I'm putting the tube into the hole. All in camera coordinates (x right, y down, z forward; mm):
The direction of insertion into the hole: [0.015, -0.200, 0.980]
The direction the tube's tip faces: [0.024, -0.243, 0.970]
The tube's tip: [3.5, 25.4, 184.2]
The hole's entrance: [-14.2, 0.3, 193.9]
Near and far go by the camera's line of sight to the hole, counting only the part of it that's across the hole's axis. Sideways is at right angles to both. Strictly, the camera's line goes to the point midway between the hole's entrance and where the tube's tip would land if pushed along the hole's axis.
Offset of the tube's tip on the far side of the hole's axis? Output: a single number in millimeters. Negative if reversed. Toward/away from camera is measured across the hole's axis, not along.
19.5
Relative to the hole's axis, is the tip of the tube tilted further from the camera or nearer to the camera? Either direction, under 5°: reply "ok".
ok
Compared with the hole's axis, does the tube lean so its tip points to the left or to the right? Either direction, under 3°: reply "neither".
neither
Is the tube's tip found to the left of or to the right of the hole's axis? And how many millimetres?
Right, 21.4 mm
